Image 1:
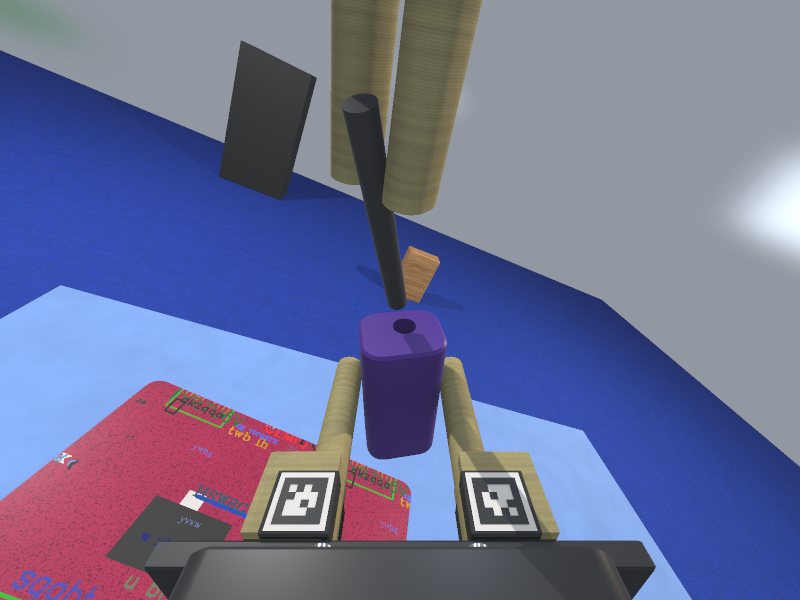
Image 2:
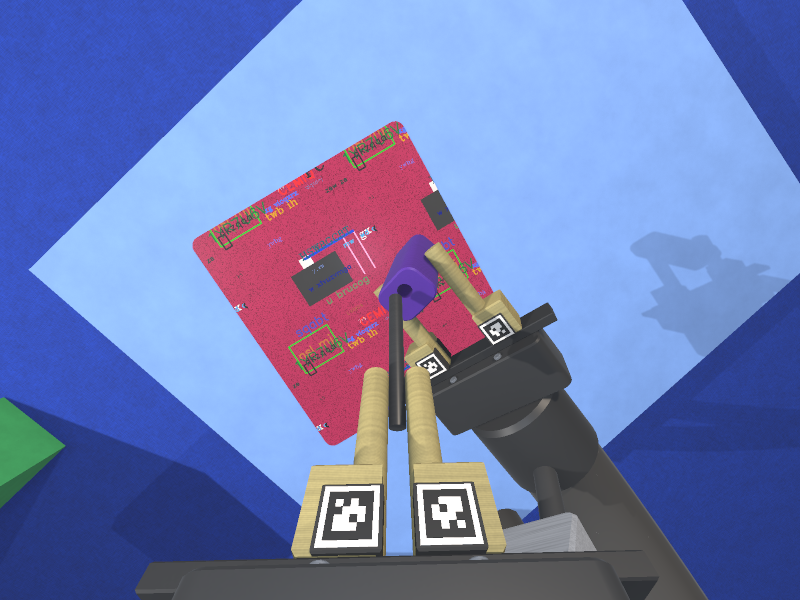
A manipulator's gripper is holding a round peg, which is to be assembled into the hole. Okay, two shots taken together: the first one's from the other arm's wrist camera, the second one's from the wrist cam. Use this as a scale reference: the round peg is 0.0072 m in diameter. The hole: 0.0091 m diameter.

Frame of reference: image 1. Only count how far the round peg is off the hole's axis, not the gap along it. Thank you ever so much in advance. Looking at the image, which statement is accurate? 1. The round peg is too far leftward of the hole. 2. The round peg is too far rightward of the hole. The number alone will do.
1
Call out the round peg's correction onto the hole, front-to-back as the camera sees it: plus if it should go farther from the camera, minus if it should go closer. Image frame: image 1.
-2.6 mm
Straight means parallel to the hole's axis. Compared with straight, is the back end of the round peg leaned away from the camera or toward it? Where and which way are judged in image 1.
Toward the camera
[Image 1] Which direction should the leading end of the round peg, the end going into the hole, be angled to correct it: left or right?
left
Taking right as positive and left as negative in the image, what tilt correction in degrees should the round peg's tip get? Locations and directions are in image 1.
-6°
